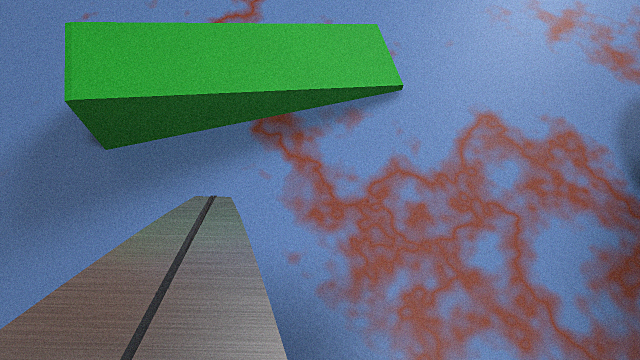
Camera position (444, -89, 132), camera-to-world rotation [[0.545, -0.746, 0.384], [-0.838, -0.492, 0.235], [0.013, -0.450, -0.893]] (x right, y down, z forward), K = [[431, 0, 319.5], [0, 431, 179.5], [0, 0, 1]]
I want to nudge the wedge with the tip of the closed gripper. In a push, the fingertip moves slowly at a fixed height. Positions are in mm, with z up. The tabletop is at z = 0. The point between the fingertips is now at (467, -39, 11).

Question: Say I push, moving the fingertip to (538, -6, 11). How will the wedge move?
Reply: It slides, and turns counterclockwise by about 35° (seen from above).

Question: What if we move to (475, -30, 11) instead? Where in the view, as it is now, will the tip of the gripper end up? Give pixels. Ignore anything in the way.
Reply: (209, 187)

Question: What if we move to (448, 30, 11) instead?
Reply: (6, 157)

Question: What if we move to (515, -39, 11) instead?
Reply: (305, 111)

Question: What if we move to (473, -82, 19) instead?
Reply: (350, 278)

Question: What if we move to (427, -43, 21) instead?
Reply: (114, 344)
